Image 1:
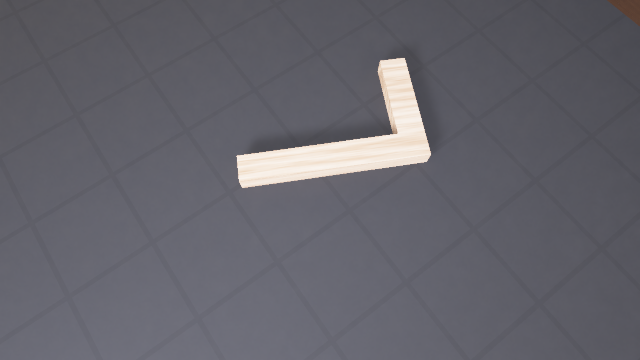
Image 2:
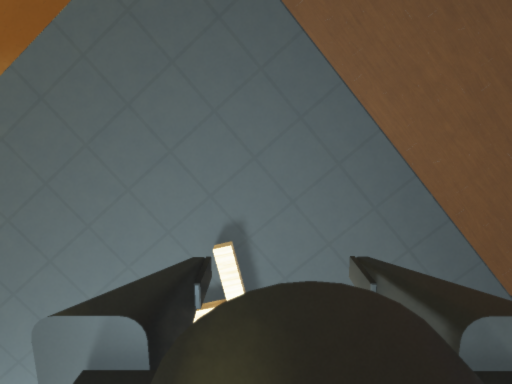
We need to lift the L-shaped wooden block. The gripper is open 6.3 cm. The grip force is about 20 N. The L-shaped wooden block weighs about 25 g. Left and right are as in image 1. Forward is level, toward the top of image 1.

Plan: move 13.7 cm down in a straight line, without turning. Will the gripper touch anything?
No.
